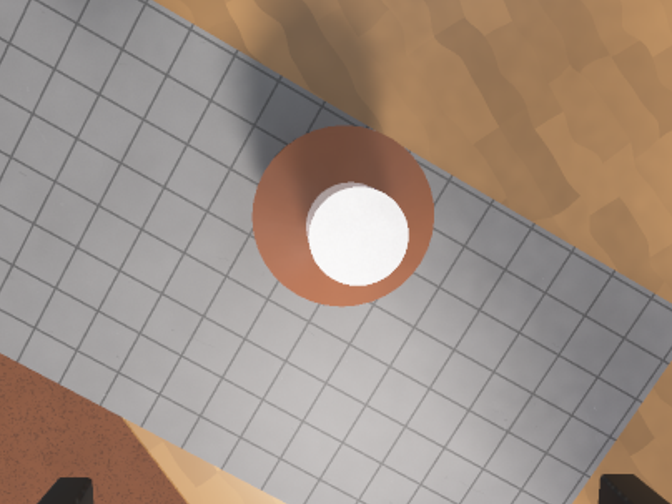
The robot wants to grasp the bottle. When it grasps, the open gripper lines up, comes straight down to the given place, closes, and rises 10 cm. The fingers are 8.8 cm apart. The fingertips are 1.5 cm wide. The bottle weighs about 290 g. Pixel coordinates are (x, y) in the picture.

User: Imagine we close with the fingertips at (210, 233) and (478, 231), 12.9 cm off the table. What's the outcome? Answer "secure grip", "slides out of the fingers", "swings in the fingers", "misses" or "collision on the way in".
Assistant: secure grip
